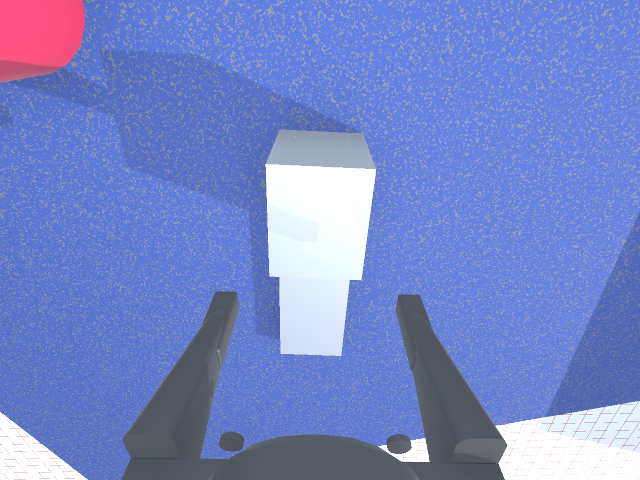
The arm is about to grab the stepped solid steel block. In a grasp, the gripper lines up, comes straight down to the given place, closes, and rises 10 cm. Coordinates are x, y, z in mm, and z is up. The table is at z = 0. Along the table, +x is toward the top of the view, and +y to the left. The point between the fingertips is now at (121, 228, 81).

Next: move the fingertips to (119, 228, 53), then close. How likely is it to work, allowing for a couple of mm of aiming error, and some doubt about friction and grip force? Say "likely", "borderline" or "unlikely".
borderline

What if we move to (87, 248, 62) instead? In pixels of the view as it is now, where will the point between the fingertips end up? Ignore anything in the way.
(277, 327)

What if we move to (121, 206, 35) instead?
(360, 242)

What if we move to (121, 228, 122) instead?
(316, 393)

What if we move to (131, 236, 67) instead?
(296, 260)

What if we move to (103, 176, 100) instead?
(453, 371)

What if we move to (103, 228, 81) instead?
(317, 333)
